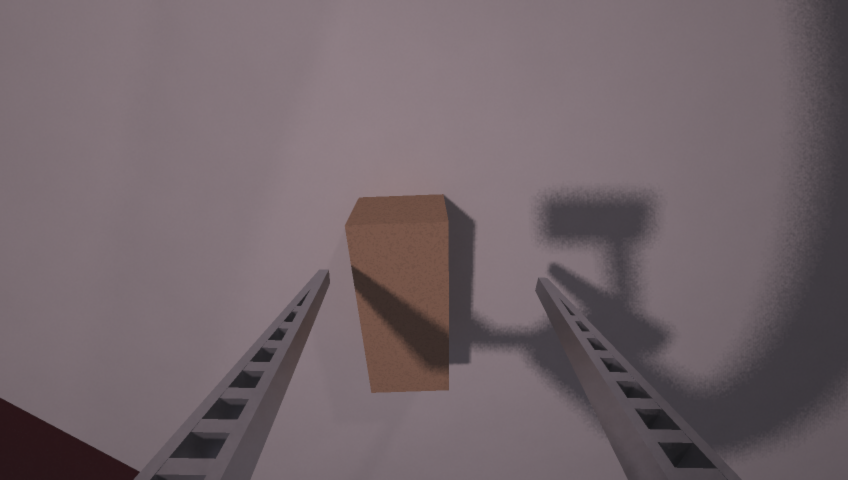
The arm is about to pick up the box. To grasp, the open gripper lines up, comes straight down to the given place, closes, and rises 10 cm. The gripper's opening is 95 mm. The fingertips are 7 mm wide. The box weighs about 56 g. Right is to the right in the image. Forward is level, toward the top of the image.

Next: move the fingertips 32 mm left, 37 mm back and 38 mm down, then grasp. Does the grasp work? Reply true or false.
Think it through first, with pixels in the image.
Open fingertips: (300, 294) and (455, 299)
Their height above the table: 17 mm
Way in: clear.
The fingers overlap it by 23 mm from their tips.
Width at the pads: 48 mm
Once gripped, the pads press on it head-on.
Weight: about 56 g
Center of mass: (405, 297), 2 mm horizontally from the middle of where it's gripped
The pads can hold that.
Answer: true

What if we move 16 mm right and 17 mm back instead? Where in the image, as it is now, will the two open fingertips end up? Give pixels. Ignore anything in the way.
(367, 306) and (563, 313)

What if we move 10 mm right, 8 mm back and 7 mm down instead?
(355, 283) and (549, 290)

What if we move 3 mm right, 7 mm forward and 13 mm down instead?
(341, 248) and (537, 256)

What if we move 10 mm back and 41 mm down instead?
(349, 252) and (511, 258)

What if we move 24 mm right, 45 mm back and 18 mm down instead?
(390, 325) and (556, 330)

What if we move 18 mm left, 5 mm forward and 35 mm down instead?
(311, 233) and (485, 240)
